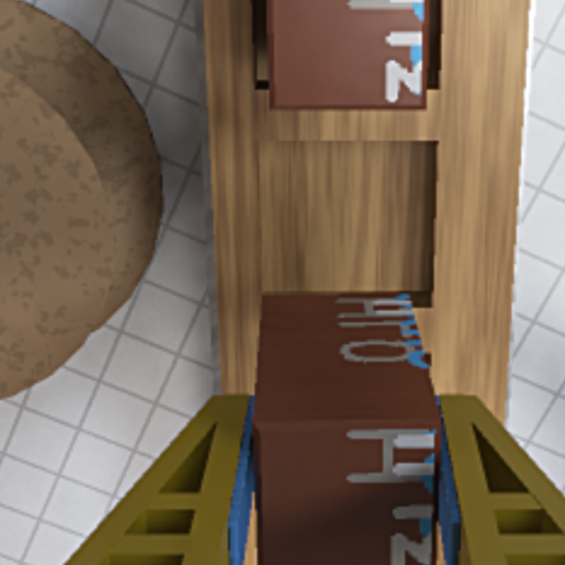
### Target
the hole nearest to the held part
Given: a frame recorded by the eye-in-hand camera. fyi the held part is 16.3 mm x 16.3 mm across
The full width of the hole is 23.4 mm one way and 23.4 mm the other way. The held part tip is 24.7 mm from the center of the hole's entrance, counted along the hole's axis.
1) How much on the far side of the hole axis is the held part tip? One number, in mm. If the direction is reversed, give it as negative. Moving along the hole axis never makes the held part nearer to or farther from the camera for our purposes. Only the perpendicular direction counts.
7.2
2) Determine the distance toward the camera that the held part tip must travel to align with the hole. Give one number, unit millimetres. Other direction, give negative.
7.2
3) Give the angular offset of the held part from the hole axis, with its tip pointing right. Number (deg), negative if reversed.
-2
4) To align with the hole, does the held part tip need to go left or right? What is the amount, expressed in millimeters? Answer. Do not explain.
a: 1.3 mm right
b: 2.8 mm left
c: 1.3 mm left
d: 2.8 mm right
a
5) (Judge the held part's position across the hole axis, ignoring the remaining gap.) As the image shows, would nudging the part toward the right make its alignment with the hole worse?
No
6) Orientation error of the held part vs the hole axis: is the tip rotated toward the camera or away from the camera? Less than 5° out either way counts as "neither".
neither
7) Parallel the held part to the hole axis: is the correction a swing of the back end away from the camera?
yes
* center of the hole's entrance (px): x=347, y=227
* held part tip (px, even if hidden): x=335, y=358
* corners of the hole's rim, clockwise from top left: x=255, y=141, x=438, y=141, x=432, y=308, x=260, y=308
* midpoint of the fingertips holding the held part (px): x=344, y=424
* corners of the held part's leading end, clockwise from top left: x=268, y=298, x=401, y=296, x=399, y=416, x=271, y=418
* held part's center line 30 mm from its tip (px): x=346, y=494
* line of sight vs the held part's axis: 24°
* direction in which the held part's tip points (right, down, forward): [-0.04, -0.35, 0.94]
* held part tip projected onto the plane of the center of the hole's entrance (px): x=336, y=277
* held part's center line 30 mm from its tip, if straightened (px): x=333, y=505
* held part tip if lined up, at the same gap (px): x=347, y=300
